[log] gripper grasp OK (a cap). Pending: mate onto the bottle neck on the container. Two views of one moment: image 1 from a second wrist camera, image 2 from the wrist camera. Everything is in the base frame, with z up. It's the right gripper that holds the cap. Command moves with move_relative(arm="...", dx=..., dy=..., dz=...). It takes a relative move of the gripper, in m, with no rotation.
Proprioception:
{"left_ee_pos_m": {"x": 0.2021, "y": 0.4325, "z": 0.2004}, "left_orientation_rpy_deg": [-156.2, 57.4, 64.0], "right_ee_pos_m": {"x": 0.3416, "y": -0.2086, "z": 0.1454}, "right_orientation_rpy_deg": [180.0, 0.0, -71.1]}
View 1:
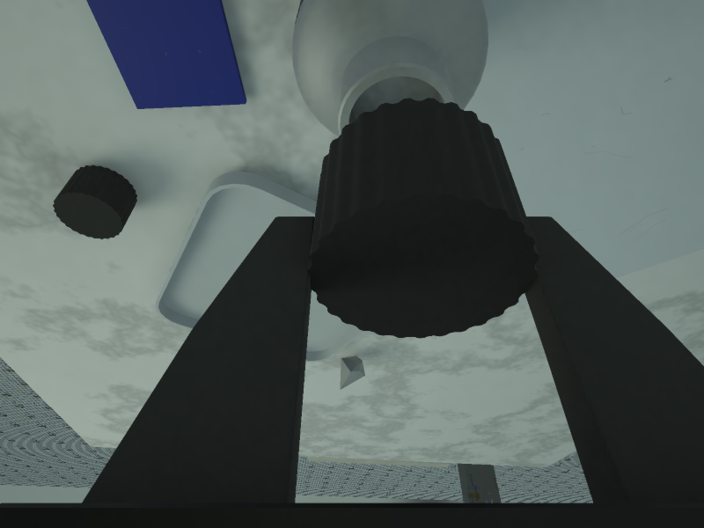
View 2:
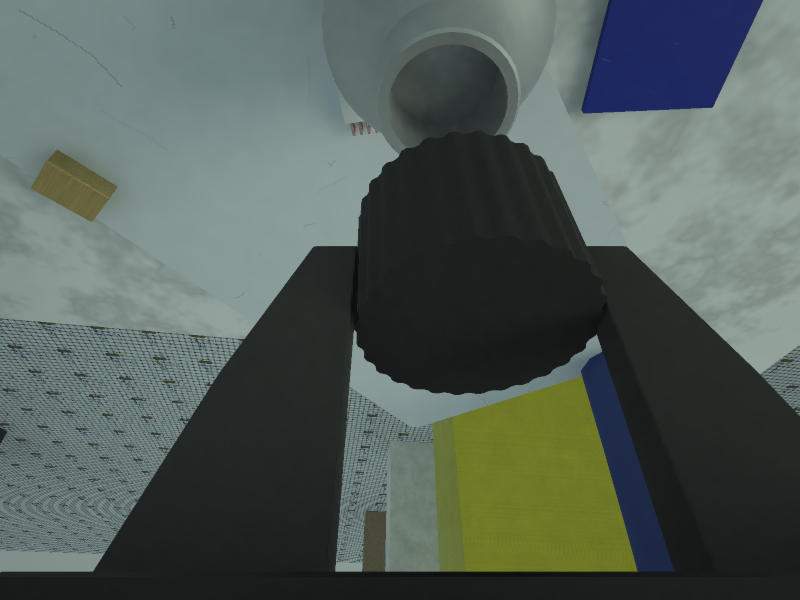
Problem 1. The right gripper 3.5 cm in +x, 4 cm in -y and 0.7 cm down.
move_relative(arm="right", dx=0.0350, dy=-0.0400, dz=-0.0070)

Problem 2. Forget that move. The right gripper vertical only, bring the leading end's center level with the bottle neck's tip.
move_relative(arm="right", dx=0.0000, dy=0.0000, dz=-0.0323)
